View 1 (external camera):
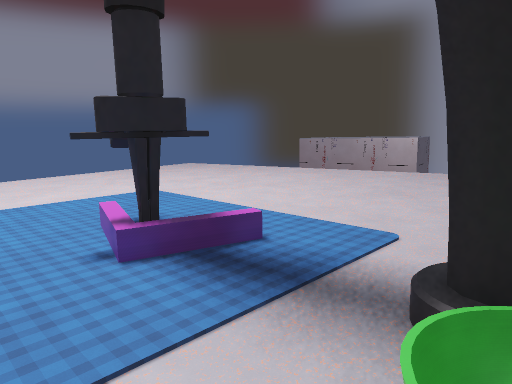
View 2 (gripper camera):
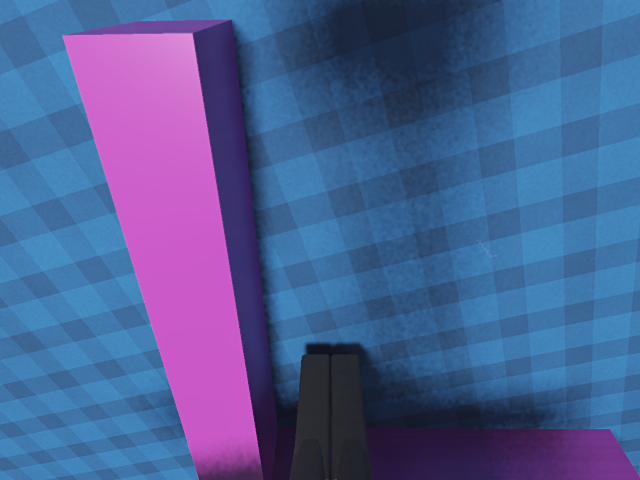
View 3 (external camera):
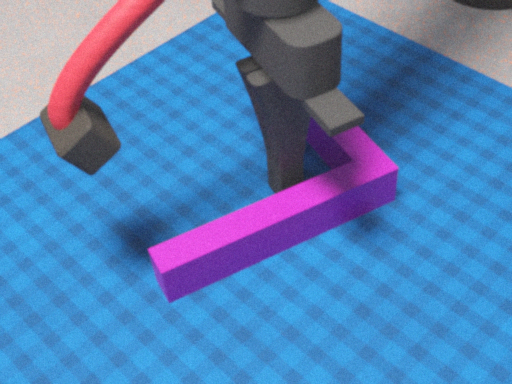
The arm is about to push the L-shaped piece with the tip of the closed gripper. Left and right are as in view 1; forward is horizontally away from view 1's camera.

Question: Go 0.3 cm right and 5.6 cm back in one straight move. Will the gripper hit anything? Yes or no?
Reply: Yes
